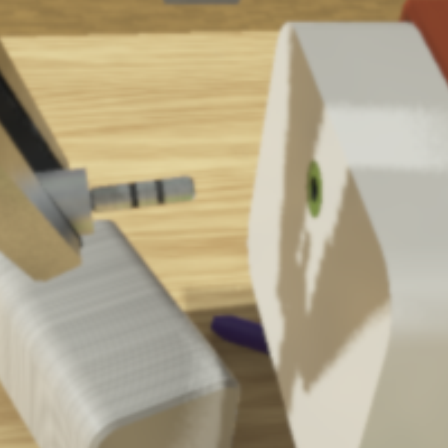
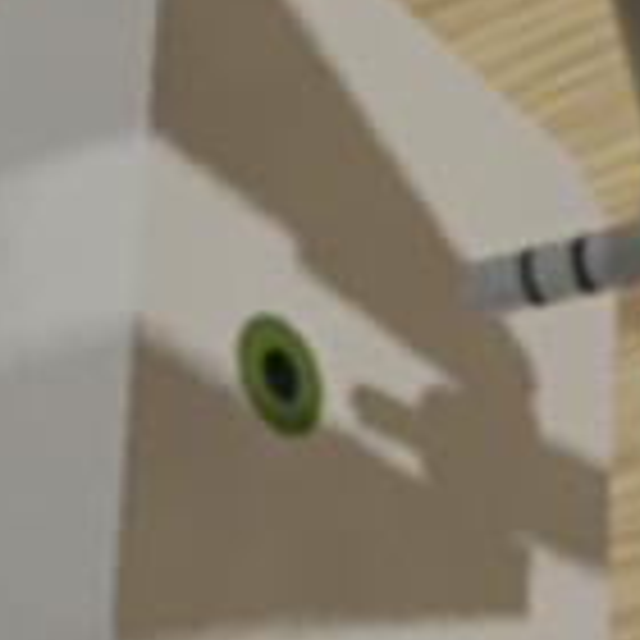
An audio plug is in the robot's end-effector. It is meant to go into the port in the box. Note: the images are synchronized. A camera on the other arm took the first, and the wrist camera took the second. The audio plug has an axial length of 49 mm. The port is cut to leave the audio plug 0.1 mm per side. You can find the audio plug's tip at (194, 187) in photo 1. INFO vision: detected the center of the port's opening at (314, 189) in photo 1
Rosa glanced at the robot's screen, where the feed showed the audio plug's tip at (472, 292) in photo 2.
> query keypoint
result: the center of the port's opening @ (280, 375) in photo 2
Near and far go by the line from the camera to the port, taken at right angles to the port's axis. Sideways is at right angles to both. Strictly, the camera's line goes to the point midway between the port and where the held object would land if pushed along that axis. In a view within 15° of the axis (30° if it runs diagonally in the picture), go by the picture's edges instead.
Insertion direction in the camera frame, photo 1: [0.98, -0.03, 0.18]

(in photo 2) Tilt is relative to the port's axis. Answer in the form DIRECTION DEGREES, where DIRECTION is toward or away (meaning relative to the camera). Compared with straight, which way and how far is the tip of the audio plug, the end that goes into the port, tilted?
toward 6

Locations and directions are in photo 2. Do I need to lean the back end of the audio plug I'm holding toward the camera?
Yes.
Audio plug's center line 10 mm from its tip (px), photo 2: (617, 257)
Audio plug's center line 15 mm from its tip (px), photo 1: (82, 201)
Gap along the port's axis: 17.0 mm
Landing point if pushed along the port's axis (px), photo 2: (267, 359)
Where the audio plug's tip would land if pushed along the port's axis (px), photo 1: (316, 184)
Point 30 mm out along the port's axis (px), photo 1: (96, 194)

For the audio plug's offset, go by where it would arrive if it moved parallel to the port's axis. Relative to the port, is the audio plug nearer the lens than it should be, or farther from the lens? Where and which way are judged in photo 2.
Nearer

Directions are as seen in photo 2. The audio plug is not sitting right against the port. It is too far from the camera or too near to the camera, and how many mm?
Too near to the camera, by 0.7 mm.

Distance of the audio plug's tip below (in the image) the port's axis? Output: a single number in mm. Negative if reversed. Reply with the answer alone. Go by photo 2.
-1.1

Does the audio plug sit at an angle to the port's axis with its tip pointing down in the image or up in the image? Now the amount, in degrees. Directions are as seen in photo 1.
Up, 6 degrees

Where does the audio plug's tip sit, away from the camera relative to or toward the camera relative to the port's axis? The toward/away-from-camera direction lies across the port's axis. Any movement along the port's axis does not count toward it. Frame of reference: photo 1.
Toward

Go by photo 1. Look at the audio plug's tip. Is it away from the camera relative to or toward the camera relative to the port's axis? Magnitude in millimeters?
Toward, 1.2 mm
